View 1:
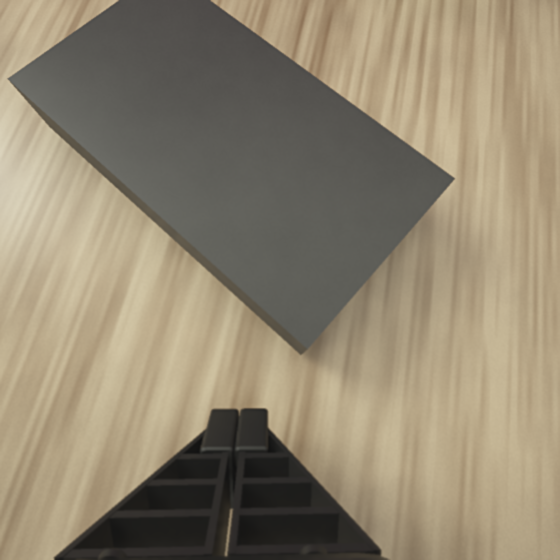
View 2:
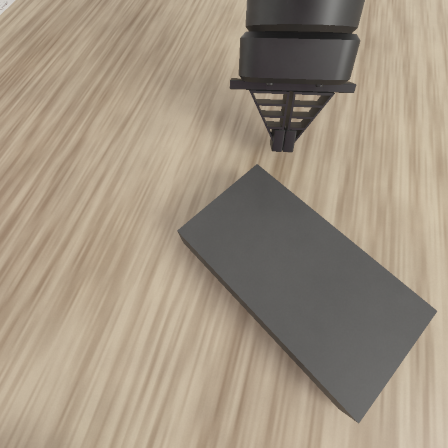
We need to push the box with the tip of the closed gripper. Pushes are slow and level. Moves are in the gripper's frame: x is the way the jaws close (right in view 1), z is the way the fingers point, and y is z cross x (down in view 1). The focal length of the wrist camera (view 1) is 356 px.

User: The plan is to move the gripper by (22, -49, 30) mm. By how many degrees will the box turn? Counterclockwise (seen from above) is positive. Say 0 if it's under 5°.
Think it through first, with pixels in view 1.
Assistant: The push goes from (240, 435) to (305, 261).
In view 1, it goes mostly up.
The center of mass is at (229, 149).
The push's line passes right of the center of mass.
Pushing up, right of the center of mass, turns it counterclockwise.
Answer: 20
